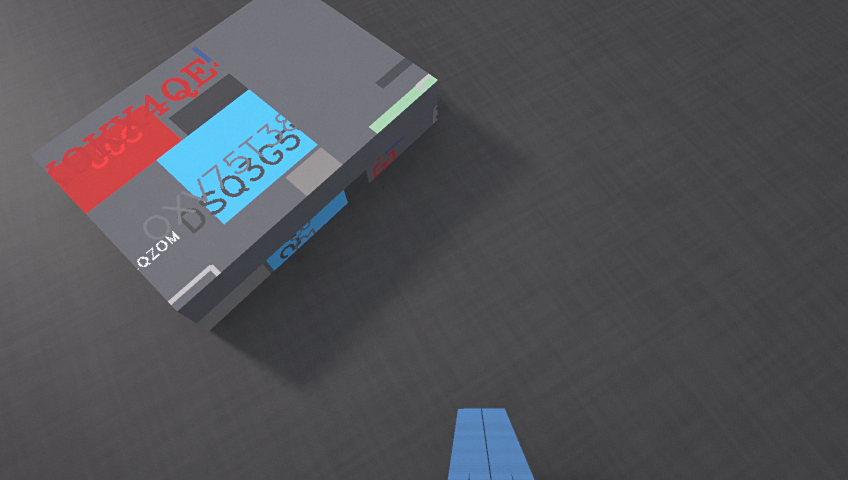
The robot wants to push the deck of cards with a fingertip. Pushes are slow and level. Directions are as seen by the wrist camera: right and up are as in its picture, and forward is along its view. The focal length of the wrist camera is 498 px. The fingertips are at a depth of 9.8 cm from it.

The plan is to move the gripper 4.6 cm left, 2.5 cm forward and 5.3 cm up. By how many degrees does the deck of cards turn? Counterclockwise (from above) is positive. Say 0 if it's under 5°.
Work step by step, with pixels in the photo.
The push goes from [480, 416] to [282, 164].
In the photo, it goes mostly up.
The center of mass is at [251, 136]. Projected to the push's height, it's at [247, 127].
The push's line passes through the center of mass.
Pushing up, through the center of mass, slides it with almost no turn.
Answer: 0

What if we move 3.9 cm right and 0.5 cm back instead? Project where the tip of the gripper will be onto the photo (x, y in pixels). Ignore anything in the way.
[690, 425]
